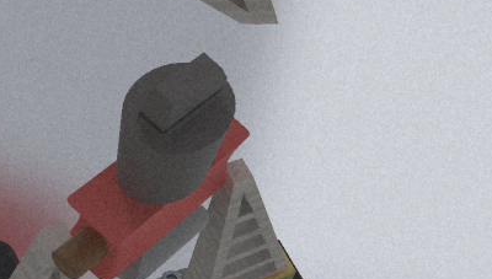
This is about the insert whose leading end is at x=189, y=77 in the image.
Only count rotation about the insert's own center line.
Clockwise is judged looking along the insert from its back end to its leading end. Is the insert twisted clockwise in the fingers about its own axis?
Yes
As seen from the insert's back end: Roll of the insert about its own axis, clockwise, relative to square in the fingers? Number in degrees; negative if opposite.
20
